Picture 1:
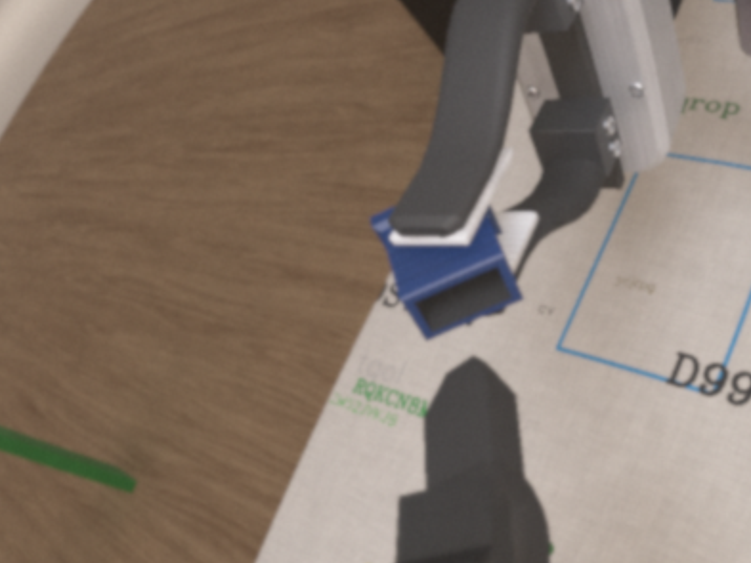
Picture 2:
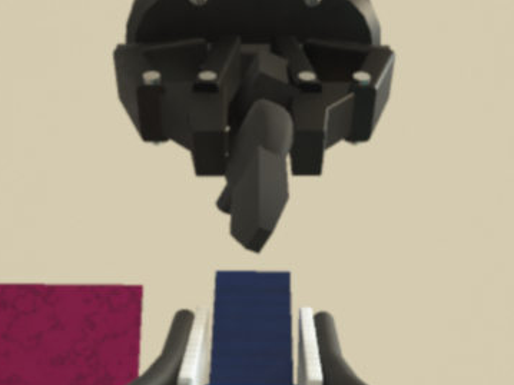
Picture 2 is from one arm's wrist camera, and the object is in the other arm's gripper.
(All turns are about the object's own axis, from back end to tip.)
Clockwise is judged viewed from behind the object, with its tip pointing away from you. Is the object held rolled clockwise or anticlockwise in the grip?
anticlockwise

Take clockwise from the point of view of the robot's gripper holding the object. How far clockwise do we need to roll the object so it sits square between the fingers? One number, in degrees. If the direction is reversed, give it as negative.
26

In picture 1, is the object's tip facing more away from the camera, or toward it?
away

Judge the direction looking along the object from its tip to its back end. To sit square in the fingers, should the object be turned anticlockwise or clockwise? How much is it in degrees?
26° anticlockwise
